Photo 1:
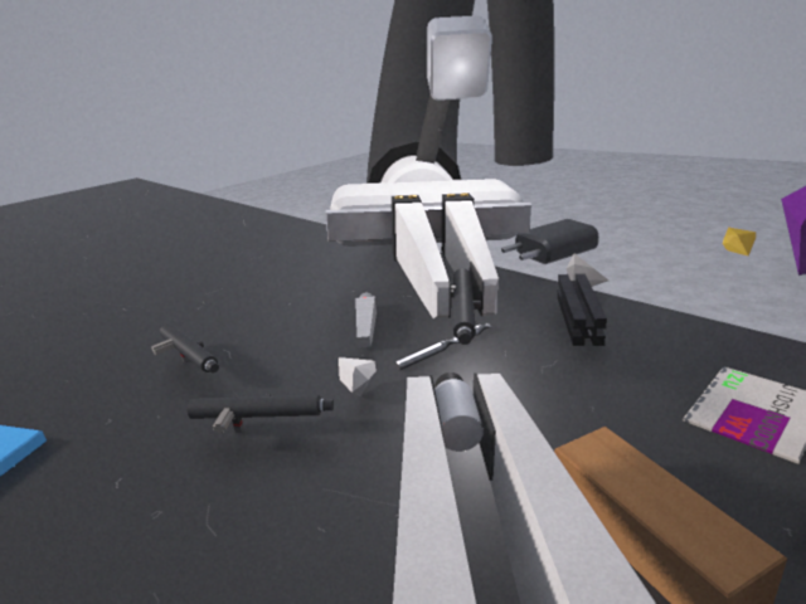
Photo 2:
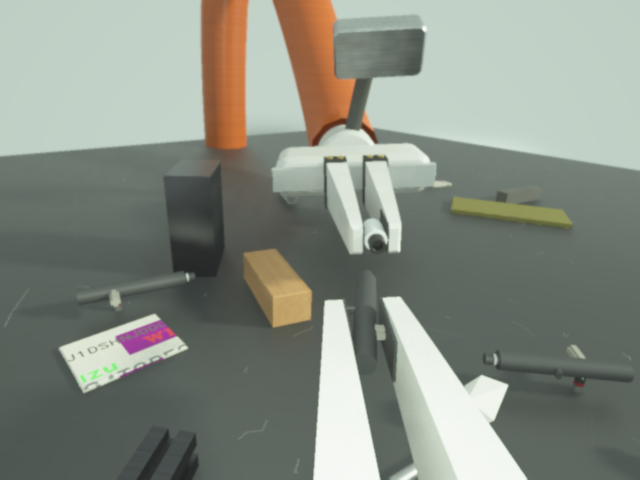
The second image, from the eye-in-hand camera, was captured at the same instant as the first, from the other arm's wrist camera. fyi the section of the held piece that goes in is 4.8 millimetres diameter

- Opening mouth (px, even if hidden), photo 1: [449, 383]
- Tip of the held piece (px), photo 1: [464, 339]
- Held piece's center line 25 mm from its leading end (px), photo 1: [463, 309]
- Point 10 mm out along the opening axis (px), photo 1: [445, 366]
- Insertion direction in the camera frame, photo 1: [0.05, 0.40, -0.91]
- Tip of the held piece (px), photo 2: [366, 274]
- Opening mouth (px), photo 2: [377, 246]
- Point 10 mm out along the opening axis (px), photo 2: [380, 255]
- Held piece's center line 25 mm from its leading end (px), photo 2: [365, 304]
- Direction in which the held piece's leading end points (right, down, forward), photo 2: [0.12, -0.39, 0.91]
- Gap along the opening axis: 28.6 mm
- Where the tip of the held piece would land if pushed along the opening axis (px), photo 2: [359, 247]
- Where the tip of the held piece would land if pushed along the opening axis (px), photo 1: [479, 383]

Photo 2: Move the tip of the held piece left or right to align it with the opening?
Right

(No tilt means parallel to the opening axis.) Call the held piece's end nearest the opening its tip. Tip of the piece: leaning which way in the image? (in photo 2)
Right

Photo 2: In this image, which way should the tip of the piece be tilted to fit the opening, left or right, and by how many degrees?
Left, 7 degrees

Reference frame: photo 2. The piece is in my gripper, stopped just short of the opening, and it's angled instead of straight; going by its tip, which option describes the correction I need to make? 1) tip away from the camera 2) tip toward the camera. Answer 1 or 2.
2

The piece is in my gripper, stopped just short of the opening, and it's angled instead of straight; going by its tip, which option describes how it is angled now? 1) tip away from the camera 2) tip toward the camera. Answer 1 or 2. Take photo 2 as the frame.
1
